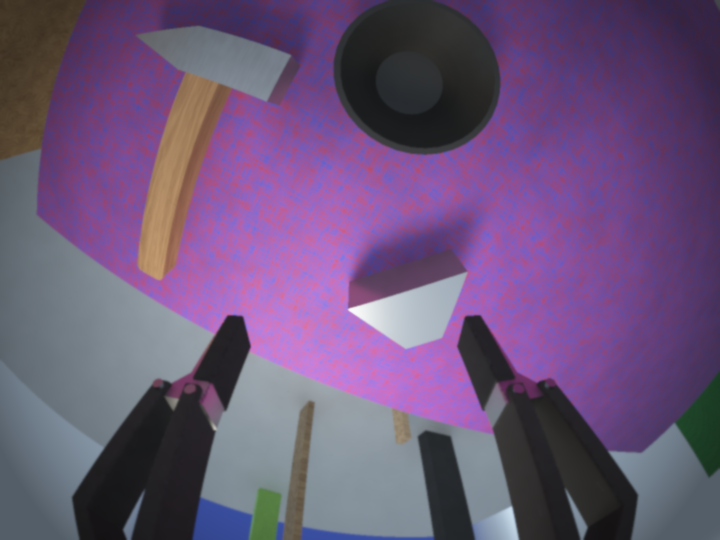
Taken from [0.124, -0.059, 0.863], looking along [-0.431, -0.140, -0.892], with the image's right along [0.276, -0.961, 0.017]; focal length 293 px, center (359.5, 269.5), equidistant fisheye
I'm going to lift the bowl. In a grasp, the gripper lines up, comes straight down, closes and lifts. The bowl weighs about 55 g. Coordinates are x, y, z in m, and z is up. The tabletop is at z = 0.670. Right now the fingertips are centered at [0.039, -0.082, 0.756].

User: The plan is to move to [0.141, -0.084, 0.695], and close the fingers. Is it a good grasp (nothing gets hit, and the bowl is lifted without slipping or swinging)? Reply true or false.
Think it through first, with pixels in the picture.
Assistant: Open fingertips: [313, 114] and [492, 125]
Their height above the table: 0.025 m
Way in: clear.
The fingers overlap it by 0.013 m from their tips.
Width at the pads: 0.082 m
Once gripped, the pads press on it about 20° from head-on.
Weight: about 55 g
Center of mass: [414, 78], 0.024 m horizontally from the middle of where it's gripped
The pads can hold that.
Answer: true
